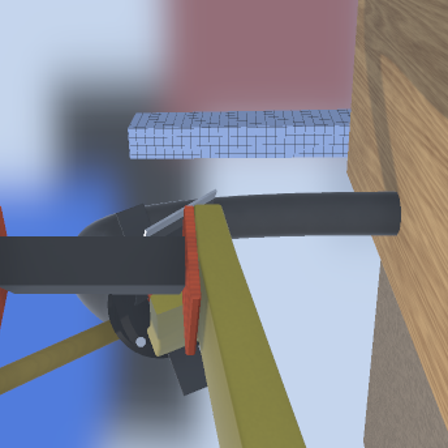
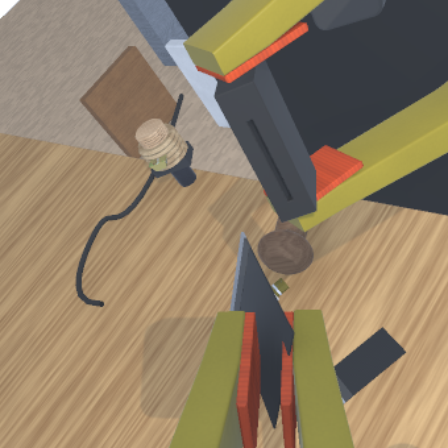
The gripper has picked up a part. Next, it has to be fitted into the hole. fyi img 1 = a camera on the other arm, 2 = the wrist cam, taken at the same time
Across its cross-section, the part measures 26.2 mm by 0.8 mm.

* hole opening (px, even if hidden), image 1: x=103, y=272
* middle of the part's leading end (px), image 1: x=181, y=209
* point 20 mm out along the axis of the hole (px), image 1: x=107, y=280
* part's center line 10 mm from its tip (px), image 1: x=177, y=227
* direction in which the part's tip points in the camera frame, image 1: [0.07, -0.57, -0.82]
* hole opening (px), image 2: x=271, y=162
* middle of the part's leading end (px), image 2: x=236, y=273
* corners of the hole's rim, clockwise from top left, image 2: x=246, y=122, x=252, y=120, x=293, y=200, x=287, y=201
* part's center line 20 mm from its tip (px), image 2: x=251, y=309
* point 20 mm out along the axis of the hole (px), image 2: x=267, y=204
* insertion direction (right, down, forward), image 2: [-0.01, -0.67, 0.74]
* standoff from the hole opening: 14.4 mm
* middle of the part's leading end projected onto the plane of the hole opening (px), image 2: x=240, y=242
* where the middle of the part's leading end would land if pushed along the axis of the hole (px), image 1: x=185, y=198

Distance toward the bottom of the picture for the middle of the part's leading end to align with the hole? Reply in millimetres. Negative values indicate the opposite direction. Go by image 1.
20.1

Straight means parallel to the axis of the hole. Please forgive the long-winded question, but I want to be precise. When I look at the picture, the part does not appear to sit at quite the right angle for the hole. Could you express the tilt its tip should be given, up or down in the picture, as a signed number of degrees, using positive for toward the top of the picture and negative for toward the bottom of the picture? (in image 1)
-20.0°

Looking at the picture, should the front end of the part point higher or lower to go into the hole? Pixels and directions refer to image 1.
lower

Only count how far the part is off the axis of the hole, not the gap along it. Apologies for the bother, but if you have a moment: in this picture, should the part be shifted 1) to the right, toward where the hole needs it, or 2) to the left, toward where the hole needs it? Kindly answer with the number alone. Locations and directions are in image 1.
2

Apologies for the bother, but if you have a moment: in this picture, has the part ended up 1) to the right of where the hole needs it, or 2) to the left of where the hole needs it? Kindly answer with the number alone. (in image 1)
1

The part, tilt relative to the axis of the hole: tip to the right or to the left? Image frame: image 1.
right

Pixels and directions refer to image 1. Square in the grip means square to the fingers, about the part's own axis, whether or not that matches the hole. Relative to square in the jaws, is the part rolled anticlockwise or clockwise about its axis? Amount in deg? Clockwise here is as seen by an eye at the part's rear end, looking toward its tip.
12.3° clockwise

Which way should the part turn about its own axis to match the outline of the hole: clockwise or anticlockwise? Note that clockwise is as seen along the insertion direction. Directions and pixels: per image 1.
anticlockwise
